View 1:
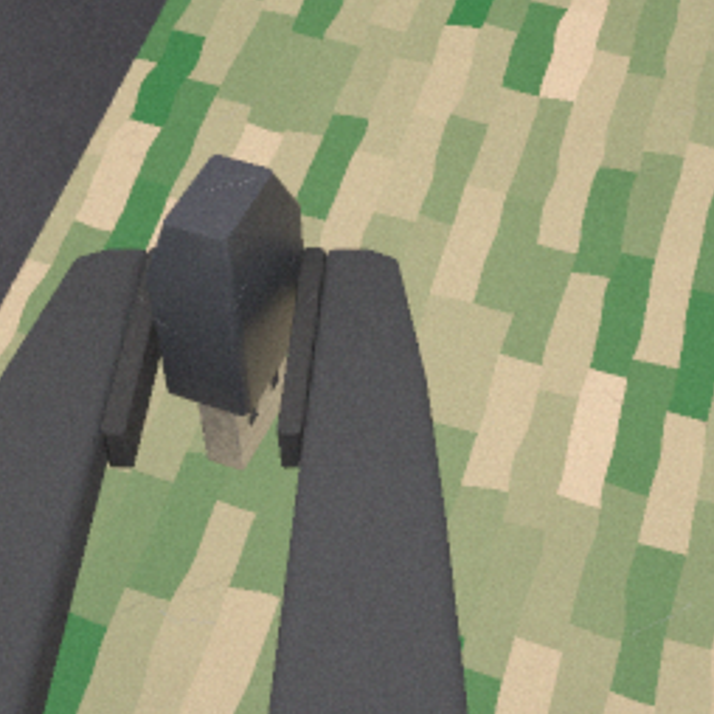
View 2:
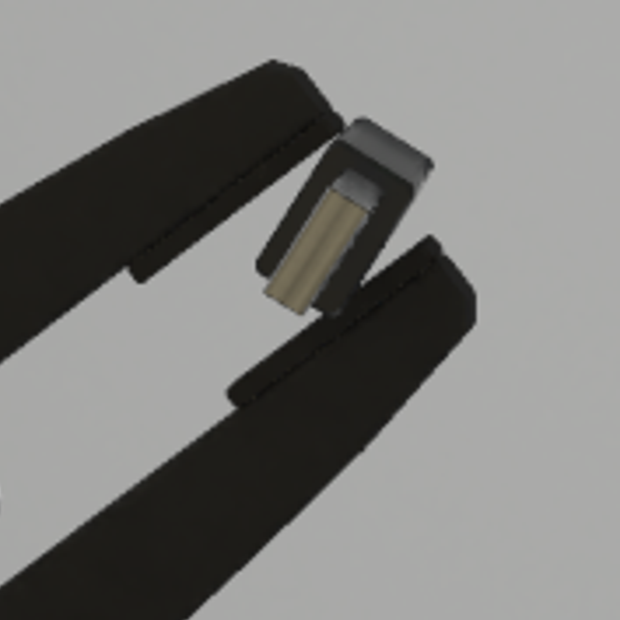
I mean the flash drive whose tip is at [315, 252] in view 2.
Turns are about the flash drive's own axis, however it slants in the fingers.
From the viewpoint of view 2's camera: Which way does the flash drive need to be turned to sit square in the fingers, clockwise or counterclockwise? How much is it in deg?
Clockwise, 20°

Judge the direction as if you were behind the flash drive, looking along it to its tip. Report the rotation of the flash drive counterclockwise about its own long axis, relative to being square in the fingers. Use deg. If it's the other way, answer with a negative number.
-20
